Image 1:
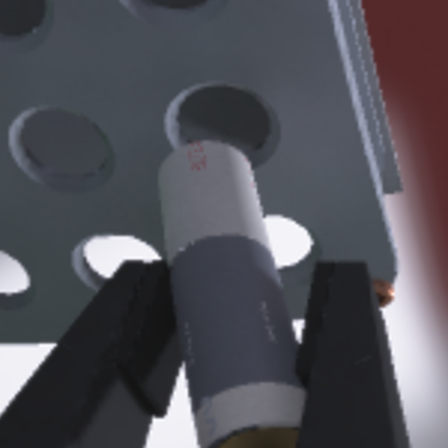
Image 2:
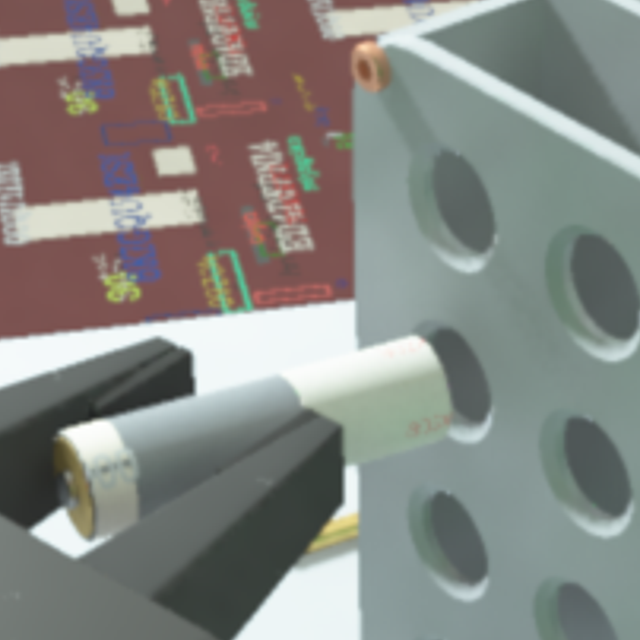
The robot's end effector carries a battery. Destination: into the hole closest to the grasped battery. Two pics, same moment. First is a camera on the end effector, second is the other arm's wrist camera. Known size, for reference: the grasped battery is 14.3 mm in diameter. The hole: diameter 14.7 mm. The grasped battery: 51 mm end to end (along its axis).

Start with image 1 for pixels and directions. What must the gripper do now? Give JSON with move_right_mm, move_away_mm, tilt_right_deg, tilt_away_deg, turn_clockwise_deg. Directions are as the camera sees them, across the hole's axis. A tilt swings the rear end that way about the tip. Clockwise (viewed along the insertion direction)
{"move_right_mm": 1.8, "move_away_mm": -4.4, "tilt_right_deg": -11, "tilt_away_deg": 3, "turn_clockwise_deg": 0}
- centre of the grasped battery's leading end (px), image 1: [205, 176]
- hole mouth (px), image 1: [222, 129]
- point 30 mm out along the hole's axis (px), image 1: [207, 275]
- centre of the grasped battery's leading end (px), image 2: [427, 388]
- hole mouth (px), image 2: [449, 381]
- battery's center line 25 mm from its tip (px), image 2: [256, 436]
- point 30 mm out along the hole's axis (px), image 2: [271, 463]
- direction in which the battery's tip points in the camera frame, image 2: [0.85, -0.22, 0.49]
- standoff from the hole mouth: 6 mm
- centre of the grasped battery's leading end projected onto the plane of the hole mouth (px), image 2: [465, 371]
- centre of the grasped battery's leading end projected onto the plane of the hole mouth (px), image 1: [208, 149]
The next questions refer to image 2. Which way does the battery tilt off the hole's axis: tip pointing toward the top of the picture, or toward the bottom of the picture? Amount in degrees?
8.4° down
